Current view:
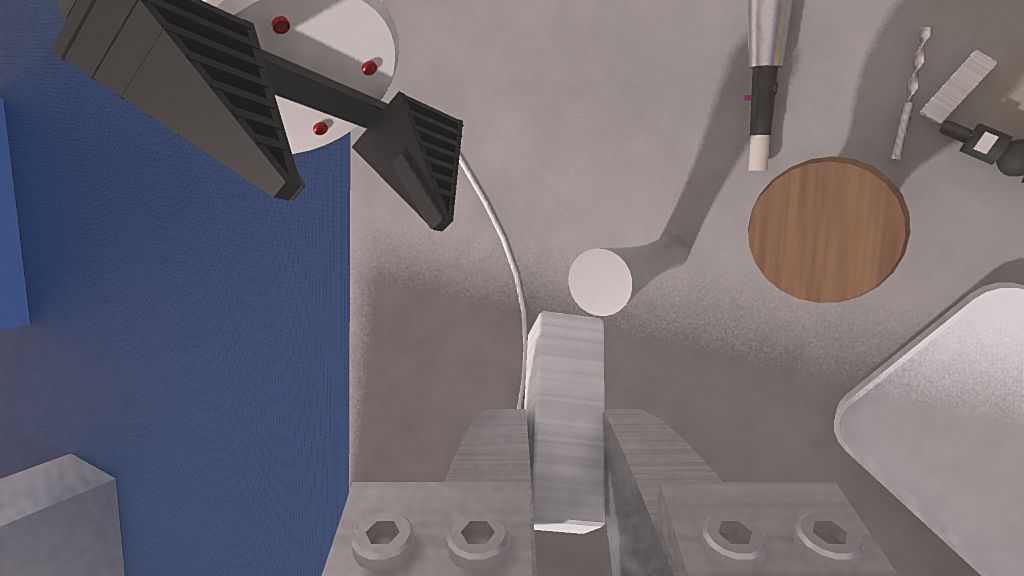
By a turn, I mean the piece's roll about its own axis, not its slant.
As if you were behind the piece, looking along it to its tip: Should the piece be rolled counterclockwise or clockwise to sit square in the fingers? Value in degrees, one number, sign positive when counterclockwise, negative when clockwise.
10
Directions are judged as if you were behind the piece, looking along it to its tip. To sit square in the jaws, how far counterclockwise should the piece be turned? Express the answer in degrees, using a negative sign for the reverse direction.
10
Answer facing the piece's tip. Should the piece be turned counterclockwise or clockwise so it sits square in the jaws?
clockwise
